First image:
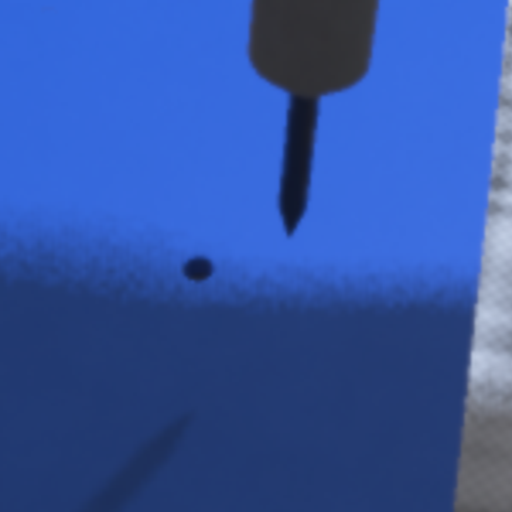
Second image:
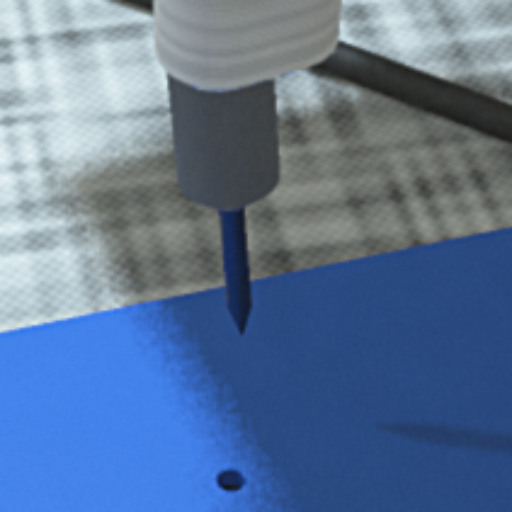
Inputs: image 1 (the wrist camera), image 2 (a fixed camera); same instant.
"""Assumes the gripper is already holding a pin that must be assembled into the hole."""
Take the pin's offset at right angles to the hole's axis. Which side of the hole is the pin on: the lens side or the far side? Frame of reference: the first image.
the lens side
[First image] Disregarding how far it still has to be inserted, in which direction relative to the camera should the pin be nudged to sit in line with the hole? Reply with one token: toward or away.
away
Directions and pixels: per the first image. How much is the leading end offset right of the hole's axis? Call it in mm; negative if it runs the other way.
9.0
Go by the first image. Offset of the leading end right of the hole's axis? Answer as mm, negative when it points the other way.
9.0
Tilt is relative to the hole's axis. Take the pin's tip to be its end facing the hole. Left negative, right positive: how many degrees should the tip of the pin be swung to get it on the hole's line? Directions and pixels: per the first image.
5.1°
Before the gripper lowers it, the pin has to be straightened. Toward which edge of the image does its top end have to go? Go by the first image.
Left
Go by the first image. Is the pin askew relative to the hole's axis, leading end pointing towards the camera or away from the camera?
Towards
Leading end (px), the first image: (289, 236)
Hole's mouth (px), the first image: (198, 268)
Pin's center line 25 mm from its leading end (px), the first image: (312, 26)
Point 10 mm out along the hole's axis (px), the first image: (192, 201)
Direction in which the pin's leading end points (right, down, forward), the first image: [-0.11, 0.79, 0.60]
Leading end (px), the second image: (241, 333)
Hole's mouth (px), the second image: (231, 479)
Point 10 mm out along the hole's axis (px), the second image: (233, 418)
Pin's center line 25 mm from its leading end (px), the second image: (226, 151)
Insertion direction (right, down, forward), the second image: [0.01, 0.72, 0.69]
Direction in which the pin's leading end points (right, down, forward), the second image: [0.09, 0.75, 0.65]
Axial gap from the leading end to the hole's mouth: 11.5 mm
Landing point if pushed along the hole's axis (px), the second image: (239, 403)
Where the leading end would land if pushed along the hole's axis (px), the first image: (290, 312)
